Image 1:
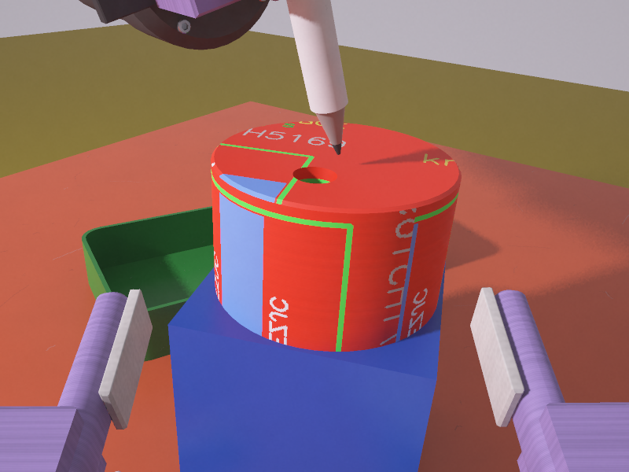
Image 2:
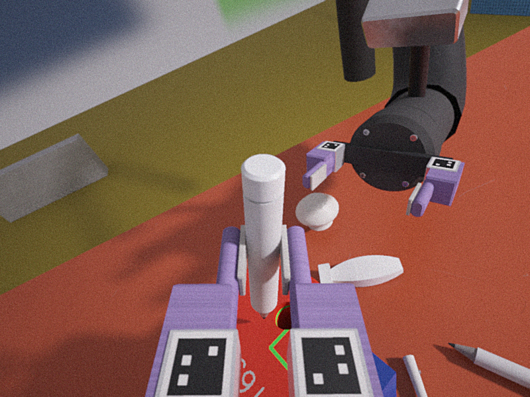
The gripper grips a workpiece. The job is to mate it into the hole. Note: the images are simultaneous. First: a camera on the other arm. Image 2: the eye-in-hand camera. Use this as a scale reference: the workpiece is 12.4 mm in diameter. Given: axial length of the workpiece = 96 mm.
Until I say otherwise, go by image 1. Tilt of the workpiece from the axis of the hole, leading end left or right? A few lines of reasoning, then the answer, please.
Leading end at (338, 153)
30 mm back along its center line: (322, 70)
If it were straight, that would be at (346, 63)
The difference has a component of 23.2 px left
At about 3.2 px/mm, that's 23.2 / 3.2 = 7.2 mm
Its top leans asin(7.2 / 30) = 14° that way, so its leading end points right
So: Right
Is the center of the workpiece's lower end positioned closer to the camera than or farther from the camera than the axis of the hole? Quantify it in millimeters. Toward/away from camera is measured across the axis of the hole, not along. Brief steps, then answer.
Image 1: leading end at (338, 153), hole at (315, 174)
Image 2: leading end at (263, 318), hole at (287, 315)
Let g be the gap along the axis, d the offset away from image 1's camera, and s the offset to the right in image 1
s ≈ 7.5 mm
In image 1 it looks 7.6 mm out along the axis: 0.93 g + 0.37 d - 0.01 s = 7.6
In image 2 it looks -10.9 mm across the axis (right is positive): -0.9 d - 0.44 s = -10.9
Solving: g = 4.9 mm, d = 8.4 mm
So: 8.4 mm farther
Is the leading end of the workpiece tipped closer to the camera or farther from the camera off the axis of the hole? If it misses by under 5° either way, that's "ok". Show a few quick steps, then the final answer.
If it were straight, the workpiece would be seen about 71° from end-on
It's seen about 60° from end-on
Its top leans 71 - 60 = 11° closer to the camera, so its leading end points farther from the camera
So: Farther
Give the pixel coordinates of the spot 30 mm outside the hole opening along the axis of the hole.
(320, 83)
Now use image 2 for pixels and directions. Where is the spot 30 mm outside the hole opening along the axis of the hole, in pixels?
(270, 286)
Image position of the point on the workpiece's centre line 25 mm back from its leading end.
(263, 293)
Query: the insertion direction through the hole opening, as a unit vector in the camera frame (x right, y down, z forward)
[0.30, 0.70, 0.64]
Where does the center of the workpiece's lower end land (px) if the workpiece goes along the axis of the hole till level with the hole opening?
(266, 322)
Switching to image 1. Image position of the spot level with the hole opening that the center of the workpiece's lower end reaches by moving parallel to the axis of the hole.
(337, 167)
